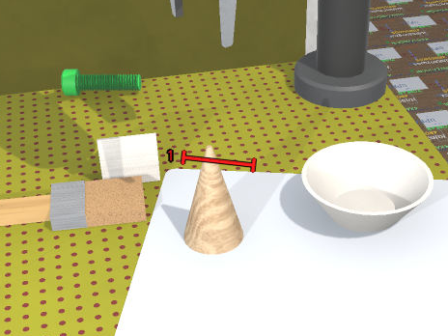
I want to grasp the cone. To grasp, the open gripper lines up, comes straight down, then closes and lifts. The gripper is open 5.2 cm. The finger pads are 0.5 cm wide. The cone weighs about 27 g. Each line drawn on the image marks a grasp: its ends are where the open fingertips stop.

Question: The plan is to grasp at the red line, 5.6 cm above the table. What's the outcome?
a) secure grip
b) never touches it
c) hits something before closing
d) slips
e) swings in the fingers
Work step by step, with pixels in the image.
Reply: Open fingertips: (183, 157) and (253, 165)
Way in: clear.
Between the pads: nothing. They close 0.6 cm to the side of it.
Answer: b
